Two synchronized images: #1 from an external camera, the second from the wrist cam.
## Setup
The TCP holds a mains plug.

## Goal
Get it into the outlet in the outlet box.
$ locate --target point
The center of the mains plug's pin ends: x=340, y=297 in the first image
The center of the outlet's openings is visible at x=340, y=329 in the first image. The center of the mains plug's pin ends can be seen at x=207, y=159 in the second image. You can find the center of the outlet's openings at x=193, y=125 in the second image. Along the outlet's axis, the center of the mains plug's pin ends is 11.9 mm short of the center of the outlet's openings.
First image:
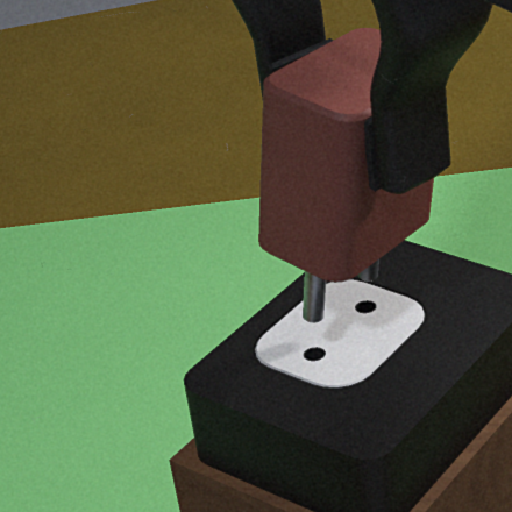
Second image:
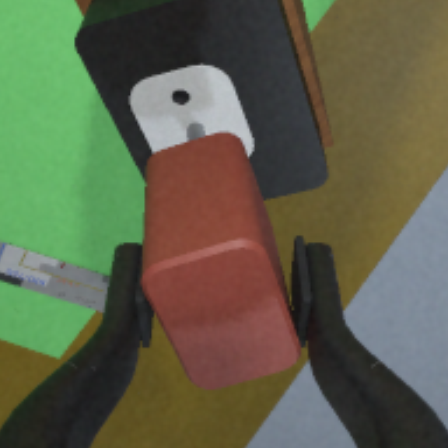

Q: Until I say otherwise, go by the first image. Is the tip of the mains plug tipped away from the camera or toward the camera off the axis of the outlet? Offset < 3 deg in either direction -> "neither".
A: neither

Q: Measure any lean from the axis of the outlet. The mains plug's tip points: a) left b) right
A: a

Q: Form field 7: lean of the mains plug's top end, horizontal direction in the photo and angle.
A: Right, 8°

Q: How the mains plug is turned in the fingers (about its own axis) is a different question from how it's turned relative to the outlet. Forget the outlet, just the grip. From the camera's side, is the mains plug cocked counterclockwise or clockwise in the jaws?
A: counterclockwise

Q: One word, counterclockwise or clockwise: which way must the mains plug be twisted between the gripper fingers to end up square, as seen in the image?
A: clockwise

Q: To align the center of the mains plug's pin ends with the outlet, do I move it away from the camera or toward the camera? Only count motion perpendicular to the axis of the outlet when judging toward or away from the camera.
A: Away
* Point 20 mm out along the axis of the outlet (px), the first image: x=332, y=252
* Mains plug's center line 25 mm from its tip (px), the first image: x=348, y=194
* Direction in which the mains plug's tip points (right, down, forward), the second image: [-0.08, -0.47, 0.88]
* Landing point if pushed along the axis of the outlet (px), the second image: x=208, y=130
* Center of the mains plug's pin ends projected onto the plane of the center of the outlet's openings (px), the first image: x=345, y=342
